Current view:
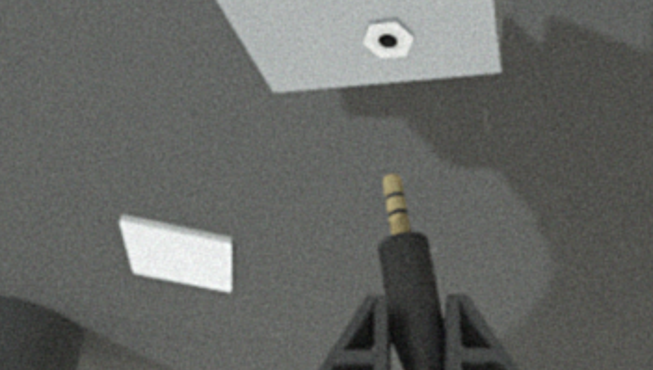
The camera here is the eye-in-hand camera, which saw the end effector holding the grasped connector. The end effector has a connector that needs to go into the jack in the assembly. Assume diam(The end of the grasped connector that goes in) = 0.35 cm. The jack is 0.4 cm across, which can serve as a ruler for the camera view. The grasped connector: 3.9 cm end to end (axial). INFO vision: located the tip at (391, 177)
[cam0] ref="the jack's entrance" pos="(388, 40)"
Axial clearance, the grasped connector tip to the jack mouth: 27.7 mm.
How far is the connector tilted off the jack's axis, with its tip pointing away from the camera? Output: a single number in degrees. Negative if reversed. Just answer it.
3
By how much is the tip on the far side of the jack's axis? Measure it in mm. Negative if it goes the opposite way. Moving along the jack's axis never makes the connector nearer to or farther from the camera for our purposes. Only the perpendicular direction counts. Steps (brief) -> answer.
Tip at (391, 177), jack at (388, 40)
Gap along the axis ≈ 27.7 mm
Pushed straight in, it lands at (402, 57)
Its miss has a component of 15.1 px further from the camera
Scale that way ≈ 3.63 px/mm
Offset = 15.1 / 3.63 = 4.2 mm
So: 4.2
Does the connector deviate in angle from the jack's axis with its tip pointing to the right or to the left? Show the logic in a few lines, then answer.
Tip at (391, 177)
30 mm back along its center line: (417, 329)
If it were straight, that would be at (377, 332)
The difference has a component of 38.9 px to the right
At about 6.0 px/mm, that's 38.9 / 6.0 = 6.5 mm
Its back end leans asin(6.5 / 30) = 13° that way, so its tip points to the left
So: Left
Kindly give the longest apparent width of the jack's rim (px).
21 px
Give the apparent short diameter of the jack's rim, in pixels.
15 px
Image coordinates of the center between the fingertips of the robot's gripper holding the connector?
(417, 313)
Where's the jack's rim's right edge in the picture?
(398, 42)
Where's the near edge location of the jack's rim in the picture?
(388, 33)
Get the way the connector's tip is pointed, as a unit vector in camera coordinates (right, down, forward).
[-0.15, -0.91, 0.38]
